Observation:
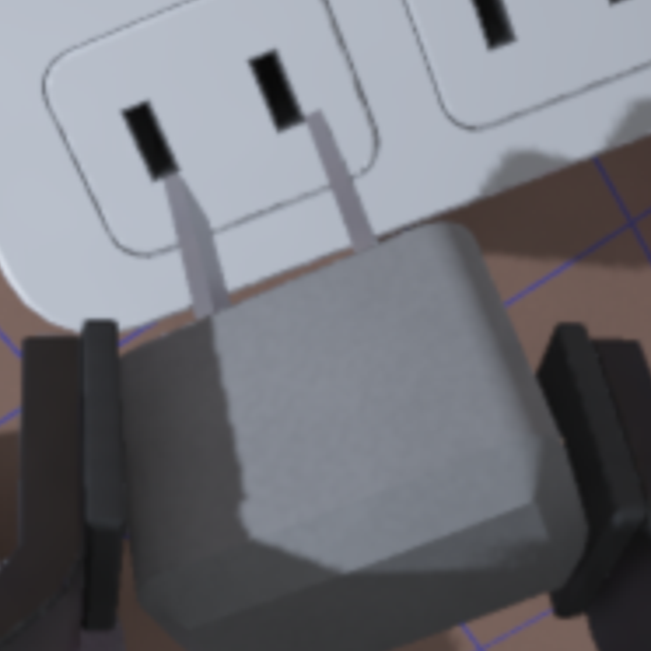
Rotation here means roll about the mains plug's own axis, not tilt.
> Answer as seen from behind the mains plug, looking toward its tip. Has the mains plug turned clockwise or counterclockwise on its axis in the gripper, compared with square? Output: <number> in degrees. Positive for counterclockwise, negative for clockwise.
28

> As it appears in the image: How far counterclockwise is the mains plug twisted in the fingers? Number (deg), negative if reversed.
28

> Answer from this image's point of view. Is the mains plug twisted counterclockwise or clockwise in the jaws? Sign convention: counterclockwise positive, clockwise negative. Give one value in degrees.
28
